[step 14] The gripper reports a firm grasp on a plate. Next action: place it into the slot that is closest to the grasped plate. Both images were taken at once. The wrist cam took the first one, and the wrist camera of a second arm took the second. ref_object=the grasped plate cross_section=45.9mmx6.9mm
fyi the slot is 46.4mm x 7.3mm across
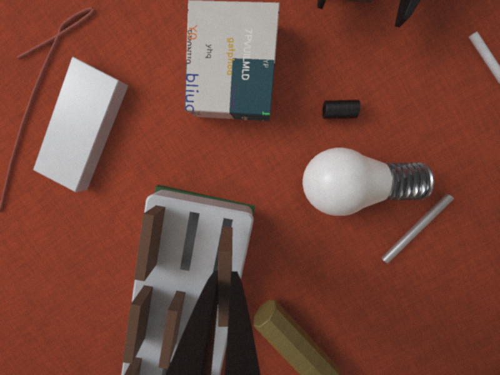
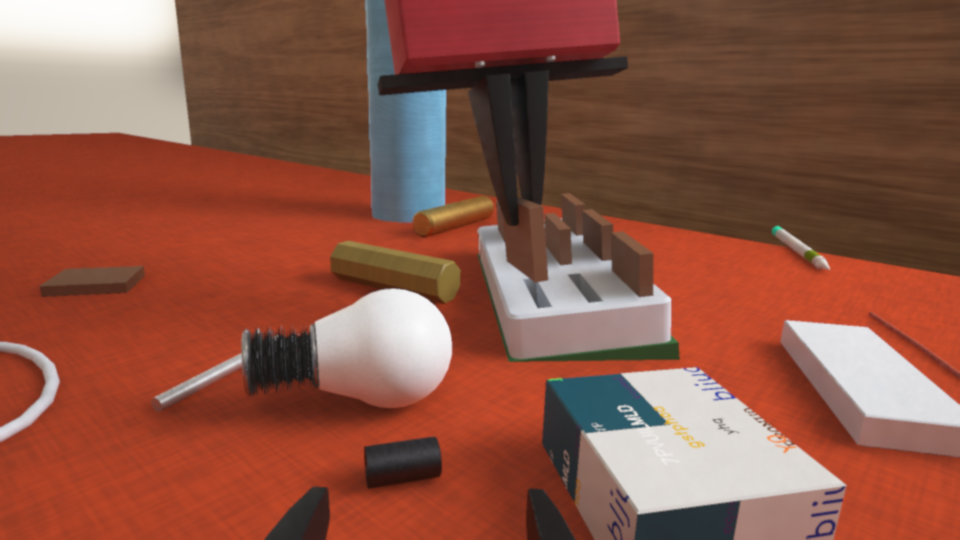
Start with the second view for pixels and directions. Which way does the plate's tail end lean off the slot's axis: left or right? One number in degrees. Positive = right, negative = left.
-1
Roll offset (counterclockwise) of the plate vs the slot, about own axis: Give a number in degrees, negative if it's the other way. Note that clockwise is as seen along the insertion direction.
10
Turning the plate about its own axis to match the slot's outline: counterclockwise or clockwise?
Clockwise
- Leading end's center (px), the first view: [227, 257]
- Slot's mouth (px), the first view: [222, 247]
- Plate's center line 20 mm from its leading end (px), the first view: [225, 274]
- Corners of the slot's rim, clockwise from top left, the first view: [223, 217], [233, 219], [221, 276], [212, 275]
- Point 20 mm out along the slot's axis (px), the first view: [220, 260]
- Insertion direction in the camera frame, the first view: [-0.03, -0.16, 0.99]
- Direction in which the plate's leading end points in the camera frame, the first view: [-0.03, -0.19, 0.98]
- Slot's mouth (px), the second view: [536, 292]
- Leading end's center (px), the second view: [526, 270]
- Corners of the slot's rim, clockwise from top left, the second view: [522, 279], [535, 277], [552, 306], [537, 308]
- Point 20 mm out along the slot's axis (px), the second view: [534, 255]
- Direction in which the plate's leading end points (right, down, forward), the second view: [0.10, 0.96, 0.26]
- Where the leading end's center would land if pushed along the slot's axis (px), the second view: [527, 292]
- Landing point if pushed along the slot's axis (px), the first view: [228, 250]
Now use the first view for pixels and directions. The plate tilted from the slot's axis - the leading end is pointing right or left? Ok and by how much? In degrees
Left, 1 deg
